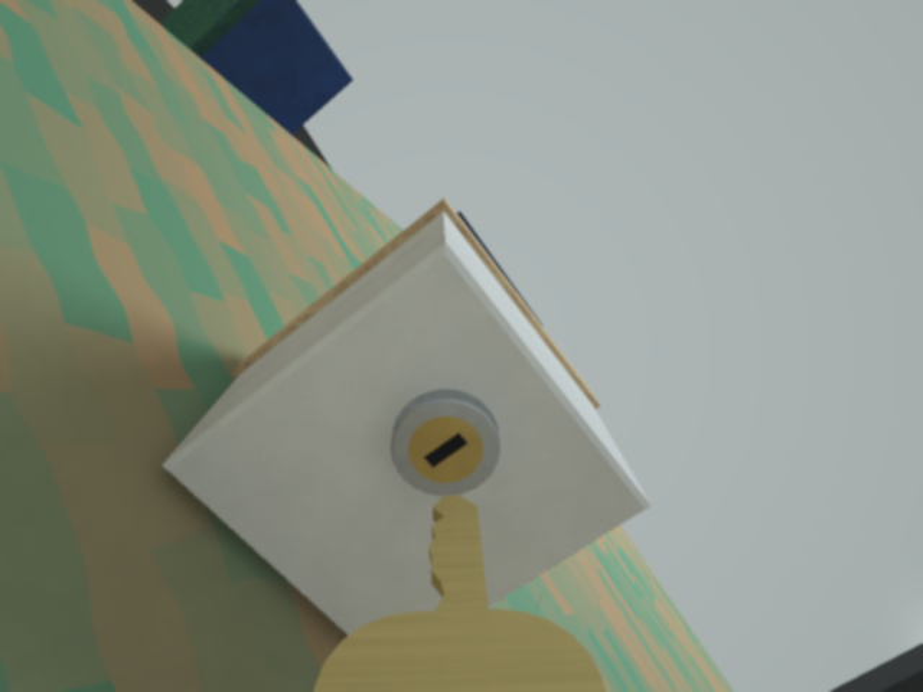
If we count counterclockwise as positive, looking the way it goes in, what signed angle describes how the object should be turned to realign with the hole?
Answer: 37°

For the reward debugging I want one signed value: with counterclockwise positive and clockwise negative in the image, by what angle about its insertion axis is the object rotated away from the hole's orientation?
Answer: -37°

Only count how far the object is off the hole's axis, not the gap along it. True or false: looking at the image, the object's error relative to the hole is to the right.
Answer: True

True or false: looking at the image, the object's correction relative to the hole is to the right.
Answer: False
